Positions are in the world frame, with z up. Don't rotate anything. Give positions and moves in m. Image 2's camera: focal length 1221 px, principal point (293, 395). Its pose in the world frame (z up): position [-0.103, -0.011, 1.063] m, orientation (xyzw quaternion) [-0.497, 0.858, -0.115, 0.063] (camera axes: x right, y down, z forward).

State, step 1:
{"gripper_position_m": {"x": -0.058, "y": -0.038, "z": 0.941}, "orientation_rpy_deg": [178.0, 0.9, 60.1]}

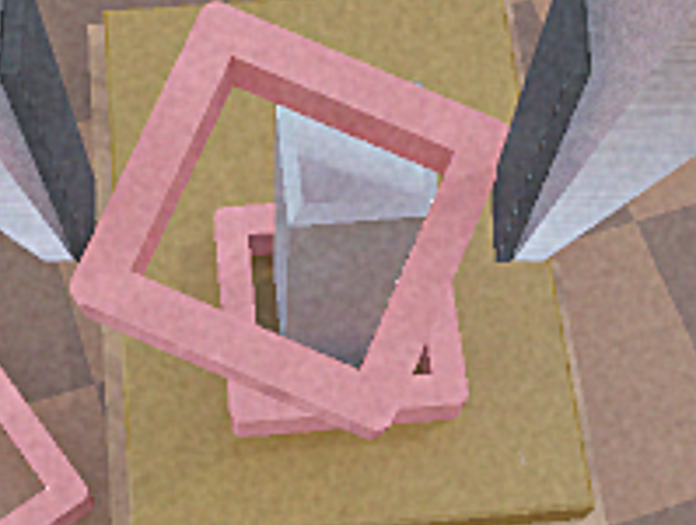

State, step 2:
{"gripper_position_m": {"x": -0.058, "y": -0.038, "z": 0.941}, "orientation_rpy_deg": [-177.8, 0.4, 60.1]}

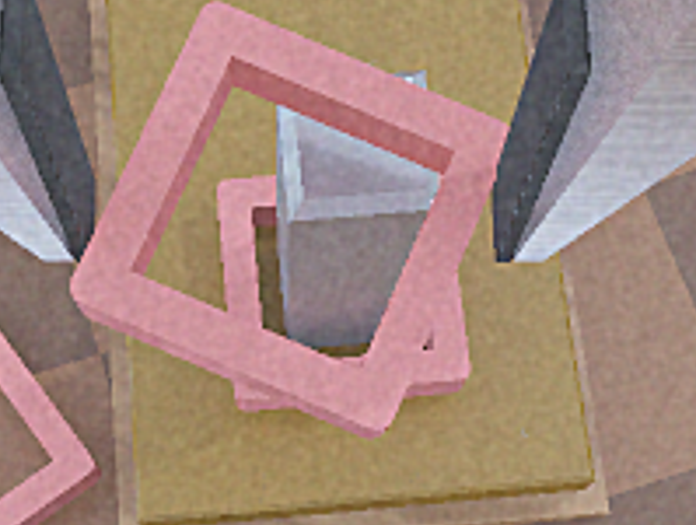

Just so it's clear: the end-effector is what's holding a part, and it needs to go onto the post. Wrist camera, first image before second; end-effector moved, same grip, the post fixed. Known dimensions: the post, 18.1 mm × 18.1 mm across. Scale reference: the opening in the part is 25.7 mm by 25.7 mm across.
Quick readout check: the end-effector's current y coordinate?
-0.038 m
